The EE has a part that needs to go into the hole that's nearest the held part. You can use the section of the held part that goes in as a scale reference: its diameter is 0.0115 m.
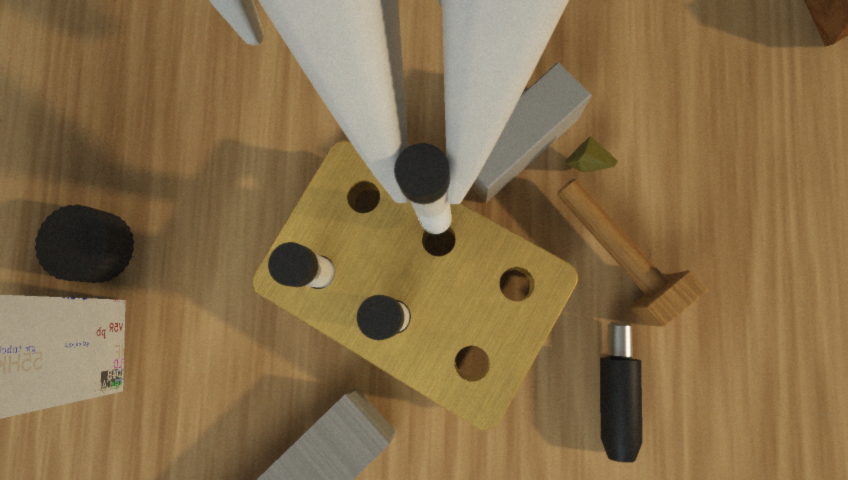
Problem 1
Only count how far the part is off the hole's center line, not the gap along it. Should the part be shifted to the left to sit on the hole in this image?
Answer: No

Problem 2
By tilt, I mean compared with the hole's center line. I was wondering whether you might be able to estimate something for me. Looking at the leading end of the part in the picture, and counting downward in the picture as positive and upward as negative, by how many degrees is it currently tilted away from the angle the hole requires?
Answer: +2°

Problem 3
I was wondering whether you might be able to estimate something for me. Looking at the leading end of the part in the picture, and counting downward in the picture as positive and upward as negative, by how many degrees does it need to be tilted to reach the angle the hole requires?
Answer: -2°

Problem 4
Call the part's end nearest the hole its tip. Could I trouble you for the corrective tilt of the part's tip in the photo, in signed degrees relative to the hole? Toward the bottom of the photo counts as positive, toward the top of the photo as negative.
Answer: -2°

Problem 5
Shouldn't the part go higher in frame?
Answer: No
